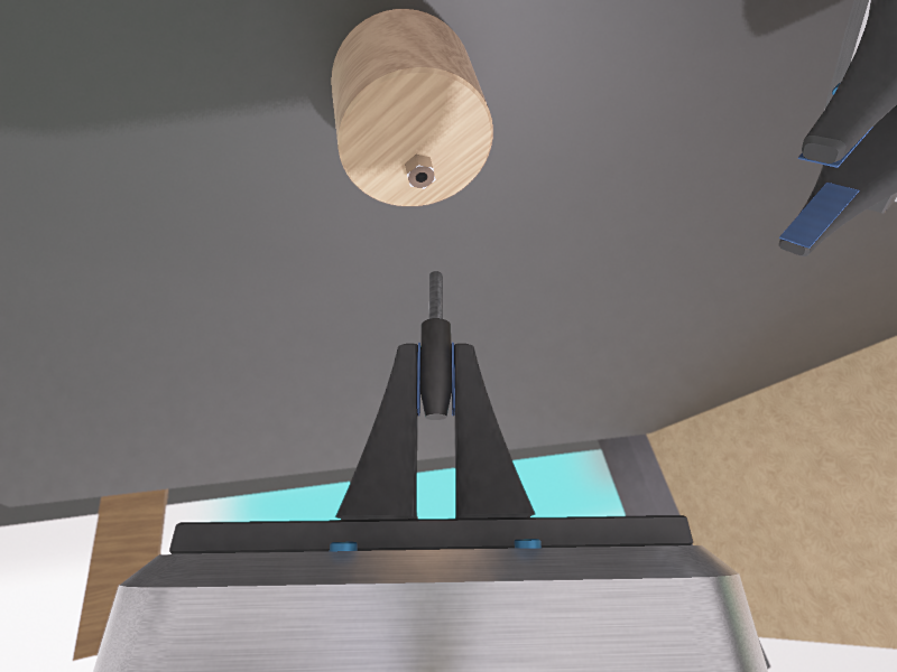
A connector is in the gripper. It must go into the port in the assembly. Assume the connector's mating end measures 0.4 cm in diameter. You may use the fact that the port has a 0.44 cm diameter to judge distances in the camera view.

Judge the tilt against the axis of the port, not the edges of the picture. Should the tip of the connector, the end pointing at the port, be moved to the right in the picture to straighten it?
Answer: No
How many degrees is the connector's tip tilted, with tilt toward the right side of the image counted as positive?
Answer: 10.2°
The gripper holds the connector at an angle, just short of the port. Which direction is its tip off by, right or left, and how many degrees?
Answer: Right, 10.2 degrees
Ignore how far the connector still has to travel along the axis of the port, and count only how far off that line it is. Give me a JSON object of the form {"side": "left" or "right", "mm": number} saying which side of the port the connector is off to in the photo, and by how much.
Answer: {"side": "left", "mm": 2}
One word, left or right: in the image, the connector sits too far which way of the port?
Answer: left
